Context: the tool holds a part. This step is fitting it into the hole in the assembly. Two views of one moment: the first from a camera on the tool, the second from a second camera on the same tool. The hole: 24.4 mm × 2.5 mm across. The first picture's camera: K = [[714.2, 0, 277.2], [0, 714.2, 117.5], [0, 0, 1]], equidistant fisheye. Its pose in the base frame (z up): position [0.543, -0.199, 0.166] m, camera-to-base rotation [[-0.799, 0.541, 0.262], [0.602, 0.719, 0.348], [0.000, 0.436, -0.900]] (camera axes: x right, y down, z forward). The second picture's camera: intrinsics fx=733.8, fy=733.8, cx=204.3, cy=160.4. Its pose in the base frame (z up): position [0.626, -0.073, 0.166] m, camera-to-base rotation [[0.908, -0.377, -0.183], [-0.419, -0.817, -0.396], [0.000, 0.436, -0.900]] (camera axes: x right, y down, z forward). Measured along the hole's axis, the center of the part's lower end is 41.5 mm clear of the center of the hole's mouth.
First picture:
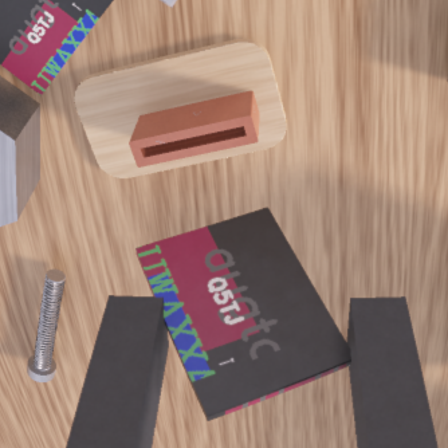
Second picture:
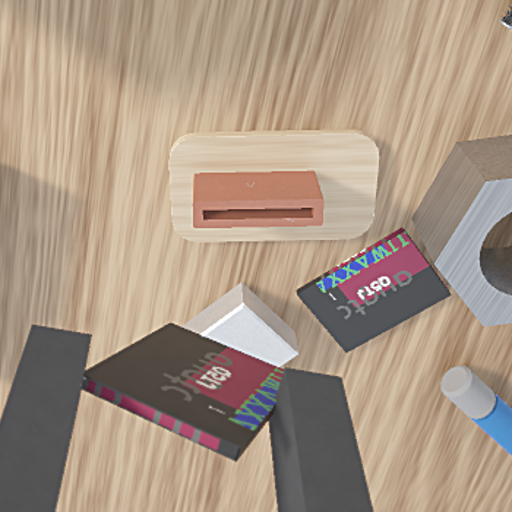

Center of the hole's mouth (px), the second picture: (258, 213)
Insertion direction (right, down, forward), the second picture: [0.00, -0.44, 0.90]
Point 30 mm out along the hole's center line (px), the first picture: (176, 216)
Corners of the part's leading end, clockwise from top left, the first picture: (135, 247), (267, 206), (266, 213), (136, 254)
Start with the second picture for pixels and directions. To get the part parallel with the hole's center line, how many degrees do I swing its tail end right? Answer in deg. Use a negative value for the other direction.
17.8
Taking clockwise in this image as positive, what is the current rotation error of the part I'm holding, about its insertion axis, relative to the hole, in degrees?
+13.5°
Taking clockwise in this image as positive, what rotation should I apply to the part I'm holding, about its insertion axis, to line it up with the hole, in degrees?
-13.5°
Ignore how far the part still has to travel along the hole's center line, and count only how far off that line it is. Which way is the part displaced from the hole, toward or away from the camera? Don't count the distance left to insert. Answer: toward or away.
away
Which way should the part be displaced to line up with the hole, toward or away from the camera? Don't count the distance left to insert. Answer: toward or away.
toward
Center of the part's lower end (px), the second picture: (230, 353)
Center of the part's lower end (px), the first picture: (202, 230)
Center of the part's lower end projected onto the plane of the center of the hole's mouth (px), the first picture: (220, 121)
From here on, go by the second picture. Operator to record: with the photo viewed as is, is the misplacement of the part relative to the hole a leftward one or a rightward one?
Leftward
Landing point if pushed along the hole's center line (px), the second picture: (224, 228)
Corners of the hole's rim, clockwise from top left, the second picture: (202, 210), (313, 207), (313, 217), (203, 219)
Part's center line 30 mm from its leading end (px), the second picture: (160, 411)
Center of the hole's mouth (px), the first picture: (192, 142)
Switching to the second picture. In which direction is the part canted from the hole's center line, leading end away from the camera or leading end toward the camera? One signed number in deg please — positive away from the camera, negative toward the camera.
26.8
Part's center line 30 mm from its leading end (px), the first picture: (277, 379)
